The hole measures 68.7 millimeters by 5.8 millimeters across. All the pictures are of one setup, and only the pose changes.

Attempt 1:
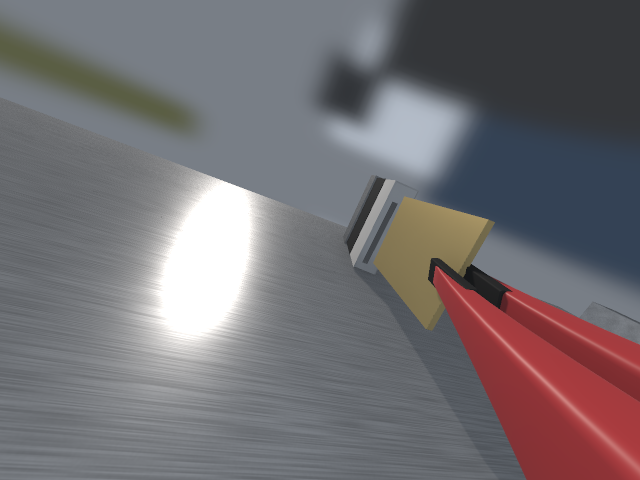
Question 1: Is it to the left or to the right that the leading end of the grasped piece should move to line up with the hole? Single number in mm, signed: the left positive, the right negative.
+5
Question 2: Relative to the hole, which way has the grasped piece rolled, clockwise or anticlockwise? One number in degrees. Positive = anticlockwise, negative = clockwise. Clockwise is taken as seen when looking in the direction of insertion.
+1.4
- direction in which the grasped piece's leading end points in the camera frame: [-0.09, -0.29, 0.95]

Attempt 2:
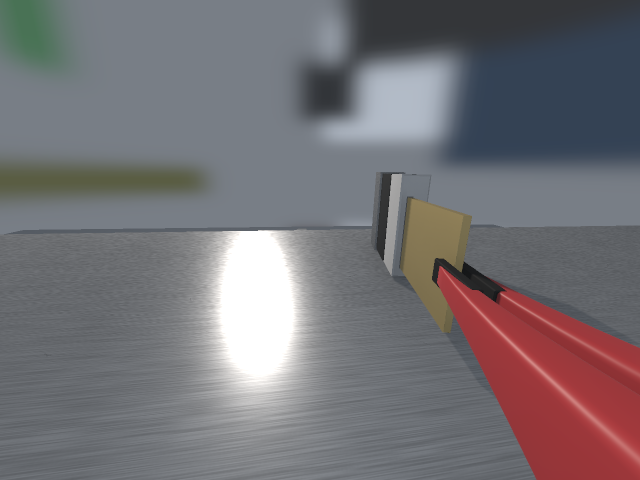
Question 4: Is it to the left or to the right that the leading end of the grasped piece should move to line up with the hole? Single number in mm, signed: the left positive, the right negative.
0
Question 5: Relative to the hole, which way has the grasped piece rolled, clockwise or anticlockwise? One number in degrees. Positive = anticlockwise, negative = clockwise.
0.0
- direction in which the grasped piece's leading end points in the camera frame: [0.07, -0.26, 0.96]

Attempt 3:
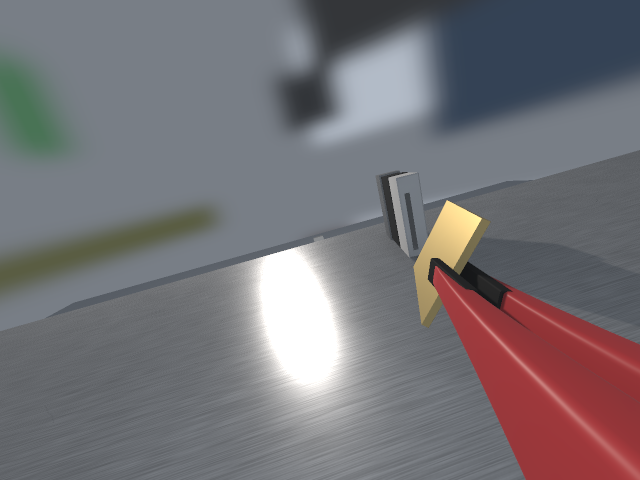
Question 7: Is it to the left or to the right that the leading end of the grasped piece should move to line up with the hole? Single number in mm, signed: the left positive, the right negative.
0
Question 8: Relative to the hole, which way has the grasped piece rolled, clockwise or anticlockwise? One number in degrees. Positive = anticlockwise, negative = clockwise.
-32.6
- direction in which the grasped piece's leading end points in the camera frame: [0.31, -0.24, 0.92]

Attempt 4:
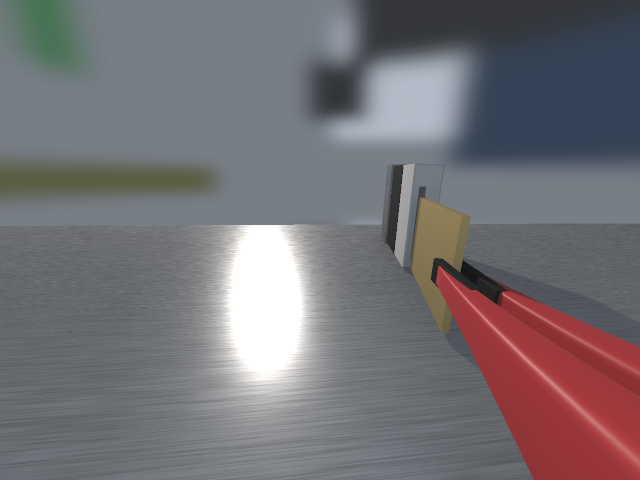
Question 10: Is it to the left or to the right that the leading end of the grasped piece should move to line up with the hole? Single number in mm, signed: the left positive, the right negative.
-1
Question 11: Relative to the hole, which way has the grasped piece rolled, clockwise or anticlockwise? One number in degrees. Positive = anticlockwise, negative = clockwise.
0.0
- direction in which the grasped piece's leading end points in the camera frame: [0.17, -0.26, 0.95]

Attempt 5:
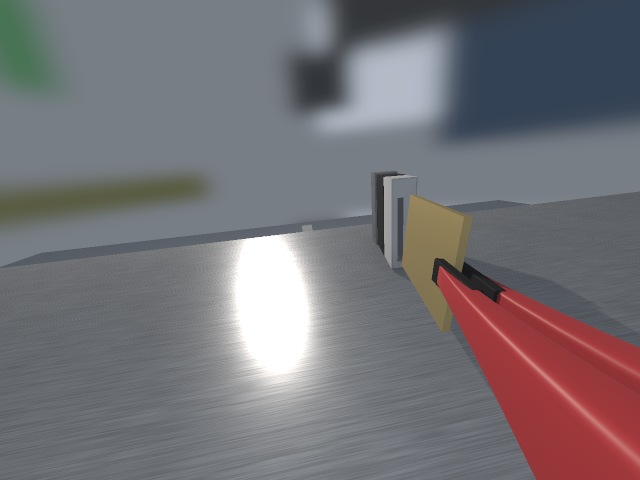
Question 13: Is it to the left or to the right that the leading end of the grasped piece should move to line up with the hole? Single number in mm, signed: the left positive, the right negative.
-1
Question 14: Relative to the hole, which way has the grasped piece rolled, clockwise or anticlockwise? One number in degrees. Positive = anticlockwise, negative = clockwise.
-5.8
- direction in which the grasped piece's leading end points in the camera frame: [0.09, -0.29, 0.95]

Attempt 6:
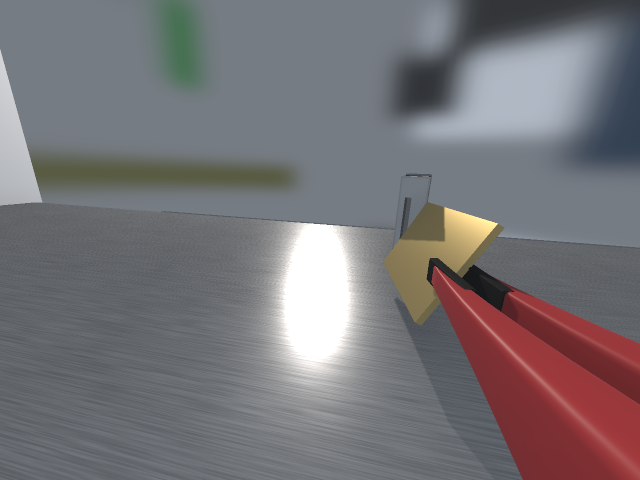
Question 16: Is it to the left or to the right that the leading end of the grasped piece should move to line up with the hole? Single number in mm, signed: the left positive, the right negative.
+3
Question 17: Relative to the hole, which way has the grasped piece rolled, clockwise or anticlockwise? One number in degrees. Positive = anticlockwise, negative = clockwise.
-28.6
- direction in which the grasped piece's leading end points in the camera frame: [0.07, -0.26, 0.96]

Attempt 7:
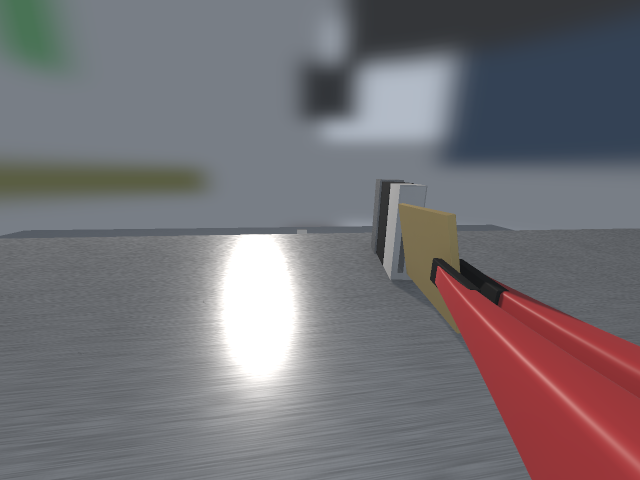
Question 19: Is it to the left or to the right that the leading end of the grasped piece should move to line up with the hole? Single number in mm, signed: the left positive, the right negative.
-3
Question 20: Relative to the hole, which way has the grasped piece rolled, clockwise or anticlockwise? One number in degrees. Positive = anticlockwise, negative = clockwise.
+12.0
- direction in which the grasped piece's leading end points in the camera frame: [0.06, -0.21, 0.98]
